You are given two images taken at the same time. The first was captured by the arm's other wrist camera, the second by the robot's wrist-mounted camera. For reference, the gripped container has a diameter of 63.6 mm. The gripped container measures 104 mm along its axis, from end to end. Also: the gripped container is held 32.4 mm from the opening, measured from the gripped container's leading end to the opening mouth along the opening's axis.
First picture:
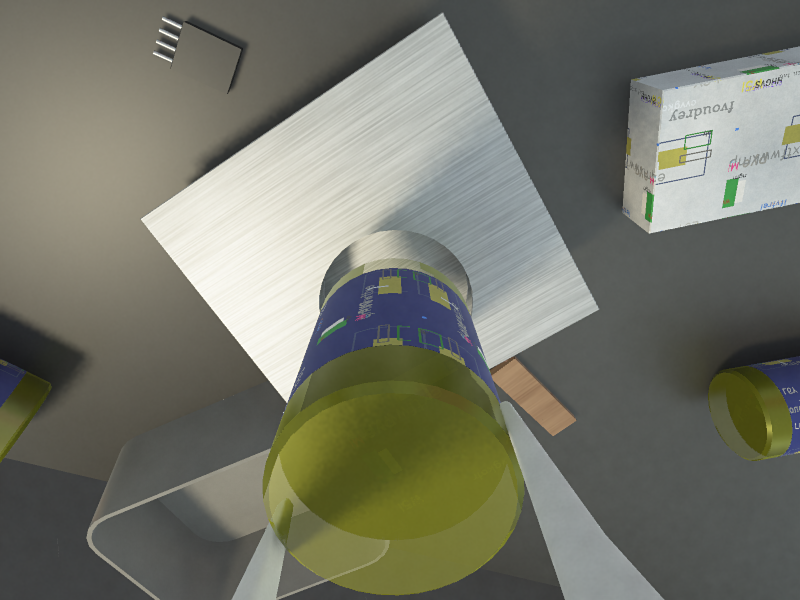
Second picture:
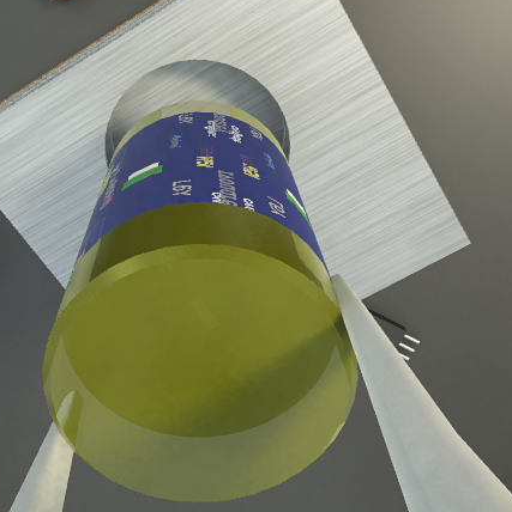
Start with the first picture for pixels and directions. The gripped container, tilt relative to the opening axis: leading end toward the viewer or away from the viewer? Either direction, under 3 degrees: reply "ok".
ok

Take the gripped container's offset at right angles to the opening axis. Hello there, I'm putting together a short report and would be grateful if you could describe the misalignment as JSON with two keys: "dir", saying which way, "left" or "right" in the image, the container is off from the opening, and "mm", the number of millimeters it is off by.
{"dir": "left", "mm": 0.7}

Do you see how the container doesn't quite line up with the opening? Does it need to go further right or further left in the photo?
It needs to go further right.

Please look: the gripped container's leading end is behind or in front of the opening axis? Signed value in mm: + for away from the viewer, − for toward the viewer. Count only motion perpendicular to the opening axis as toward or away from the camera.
-1.5
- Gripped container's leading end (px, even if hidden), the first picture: (394, 329)
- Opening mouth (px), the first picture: (396, 305)
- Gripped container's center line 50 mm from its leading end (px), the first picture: (394, 389)
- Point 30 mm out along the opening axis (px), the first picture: (396, 330)
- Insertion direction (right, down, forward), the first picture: [-0.01, -0.34, 0.94]
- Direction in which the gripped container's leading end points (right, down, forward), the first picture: [-0.01, -0.35, 0.94]
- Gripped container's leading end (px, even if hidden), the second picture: (199, 186)
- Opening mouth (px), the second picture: (197, 151)
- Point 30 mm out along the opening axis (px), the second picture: (197, 180)
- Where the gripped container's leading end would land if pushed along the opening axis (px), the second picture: (199, 154)
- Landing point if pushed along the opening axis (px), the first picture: (394, 302)
